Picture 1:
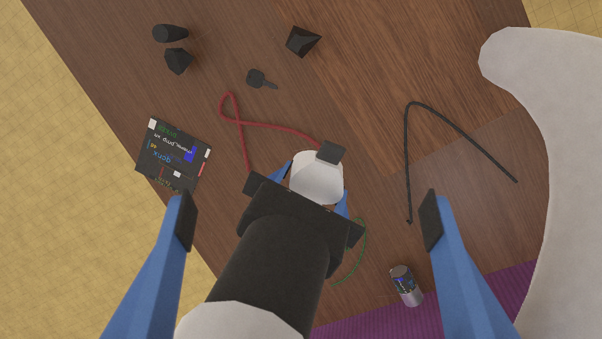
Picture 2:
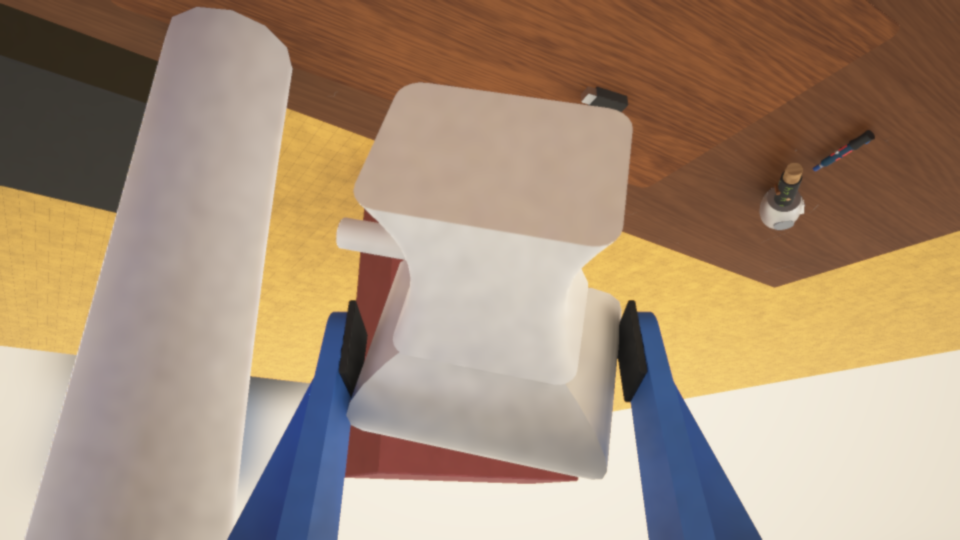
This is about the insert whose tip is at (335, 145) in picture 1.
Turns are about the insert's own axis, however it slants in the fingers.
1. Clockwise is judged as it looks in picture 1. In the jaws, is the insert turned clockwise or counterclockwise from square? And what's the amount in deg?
12.2° counterclockwise
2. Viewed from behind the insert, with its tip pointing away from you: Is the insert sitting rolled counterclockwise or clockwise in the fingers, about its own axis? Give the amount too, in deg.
12.2° clockwise
